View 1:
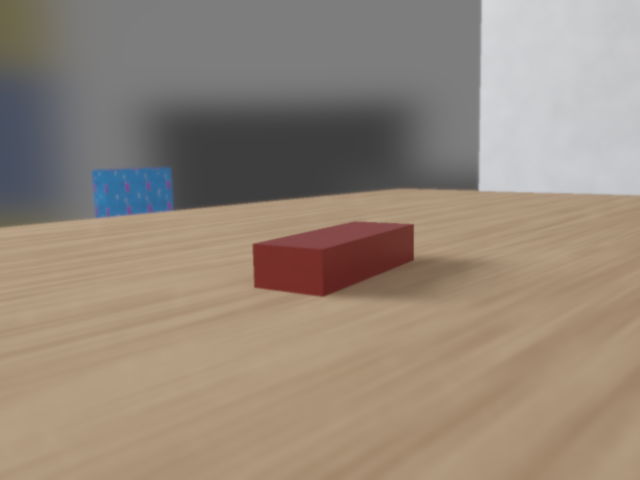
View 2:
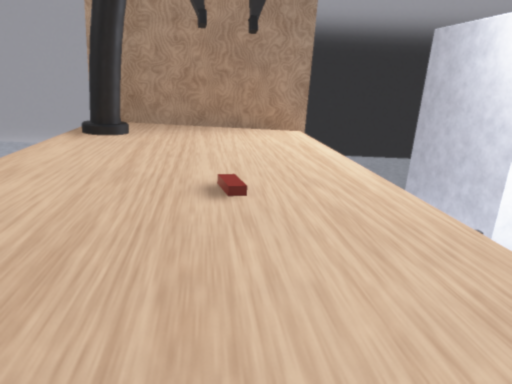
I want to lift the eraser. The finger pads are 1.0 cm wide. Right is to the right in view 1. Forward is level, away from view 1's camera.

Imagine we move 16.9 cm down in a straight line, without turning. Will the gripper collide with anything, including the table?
No.
